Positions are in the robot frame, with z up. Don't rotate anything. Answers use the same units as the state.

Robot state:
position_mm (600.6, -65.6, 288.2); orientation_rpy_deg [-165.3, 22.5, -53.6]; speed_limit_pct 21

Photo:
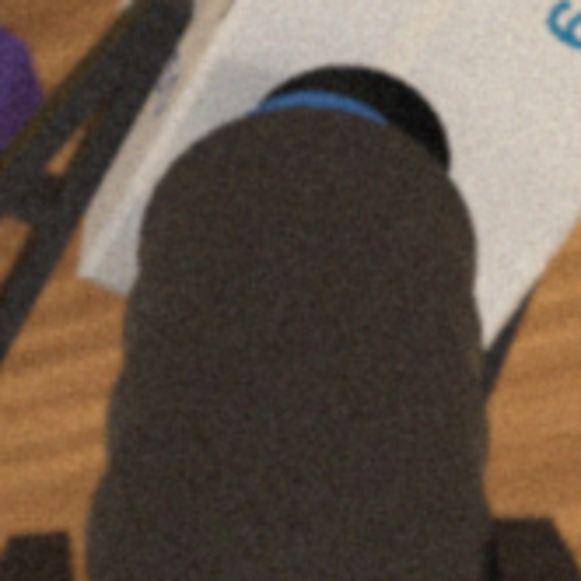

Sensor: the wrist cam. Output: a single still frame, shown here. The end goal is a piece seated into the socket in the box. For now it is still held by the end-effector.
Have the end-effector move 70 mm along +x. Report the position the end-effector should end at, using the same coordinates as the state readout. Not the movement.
(670.6, -65.6, 288.2)

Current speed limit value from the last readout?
21%
